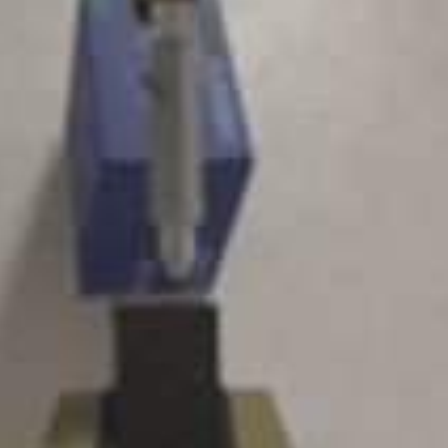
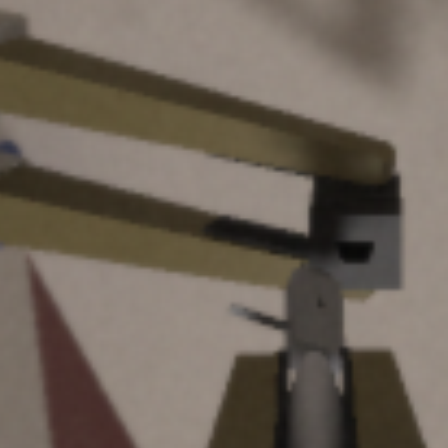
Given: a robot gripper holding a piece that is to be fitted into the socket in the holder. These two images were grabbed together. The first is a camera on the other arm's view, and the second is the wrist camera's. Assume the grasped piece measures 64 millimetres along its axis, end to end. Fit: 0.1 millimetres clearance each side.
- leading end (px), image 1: (178, 276)
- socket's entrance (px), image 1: (162, 304)
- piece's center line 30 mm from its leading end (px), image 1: (172, 60)
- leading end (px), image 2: (313, 270)
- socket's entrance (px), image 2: (355, 252)
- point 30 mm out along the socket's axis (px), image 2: (352, 329)
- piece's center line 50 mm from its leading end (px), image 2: (315, 427)
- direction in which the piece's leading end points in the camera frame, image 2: [-0.06, -0.24, 0.97]
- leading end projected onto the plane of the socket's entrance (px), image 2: (314, 262)
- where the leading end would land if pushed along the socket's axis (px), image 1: (179, 305)
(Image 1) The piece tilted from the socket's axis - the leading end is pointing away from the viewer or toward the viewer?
toward
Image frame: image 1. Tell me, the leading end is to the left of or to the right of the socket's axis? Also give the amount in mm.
right, 2 mm
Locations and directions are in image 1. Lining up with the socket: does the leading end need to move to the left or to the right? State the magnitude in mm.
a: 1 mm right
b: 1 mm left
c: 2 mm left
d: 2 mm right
c
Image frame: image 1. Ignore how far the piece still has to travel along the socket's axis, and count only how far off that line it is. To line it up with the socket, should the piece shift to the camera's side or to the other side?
the other side
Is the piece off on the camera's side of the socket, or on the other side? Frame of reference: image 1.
the camera's side
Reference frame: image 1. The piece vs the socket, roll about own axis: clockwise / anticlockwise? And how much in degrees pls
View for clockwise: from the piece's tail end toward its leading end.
Hard to tell from this view: somewhere between 48.0 degrees clockwise and 18.0 degrees clockwise. I'd look again from closer, or from another side.
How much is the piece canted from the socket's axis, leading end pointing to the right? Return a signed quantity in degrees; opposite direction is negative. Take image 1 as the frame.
-0.1
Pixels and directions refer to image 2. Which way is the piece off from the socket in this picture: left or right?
left
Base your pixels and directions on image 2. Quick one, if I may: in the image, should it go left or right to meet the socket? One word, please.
right
